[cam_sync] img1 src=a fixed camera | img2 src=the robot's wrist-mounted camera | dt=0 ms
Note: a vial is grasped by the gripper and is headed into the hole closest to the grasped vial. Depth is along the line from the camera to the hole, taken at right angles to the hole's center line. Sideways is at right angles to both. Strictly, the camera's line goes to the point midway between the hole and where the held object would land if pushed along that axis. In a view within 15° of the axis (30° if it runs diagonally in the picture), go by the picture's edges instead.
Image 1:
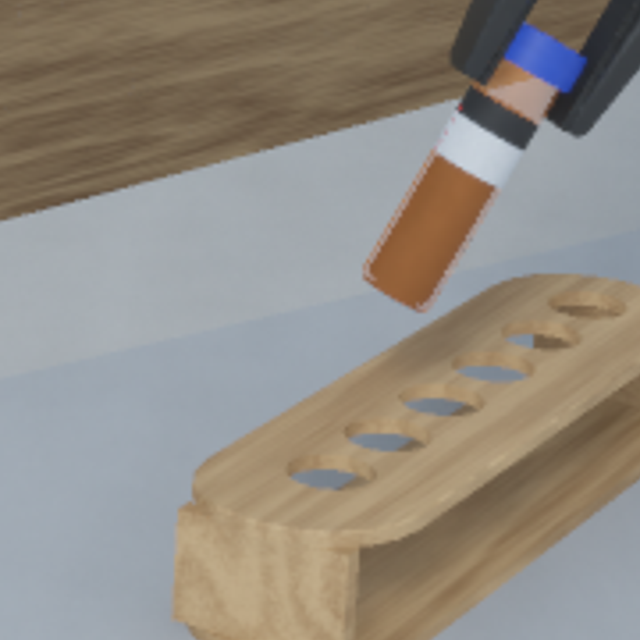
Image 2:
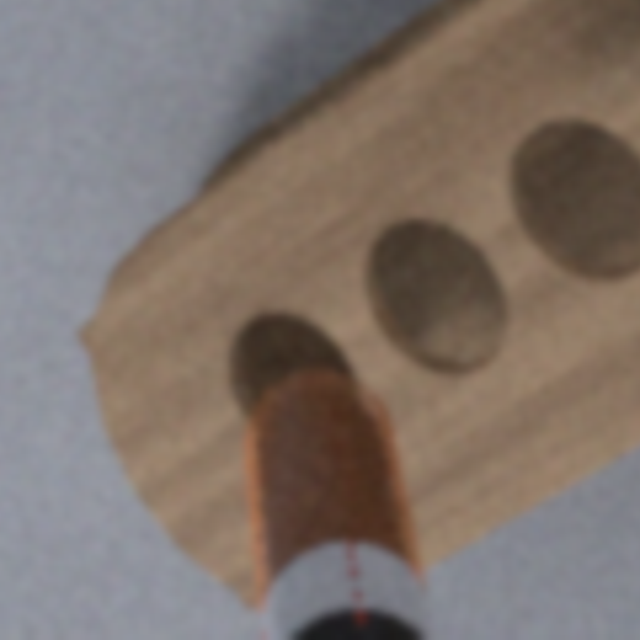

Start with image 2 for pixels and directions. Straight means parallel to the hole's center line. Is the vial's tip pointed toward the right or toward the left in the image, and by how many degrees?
Toward the left, 24°

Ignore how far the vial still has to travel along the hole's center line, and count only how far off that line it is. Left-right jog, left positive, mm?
-0.6 mm

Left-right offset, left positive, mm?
0.6 mm

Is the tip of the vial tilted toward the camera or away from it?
away

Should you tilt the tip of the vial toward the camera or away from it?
toward

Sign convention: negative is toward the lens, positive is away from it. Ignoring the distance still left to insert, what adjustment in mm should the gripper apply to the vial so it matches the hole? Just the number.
-0.8
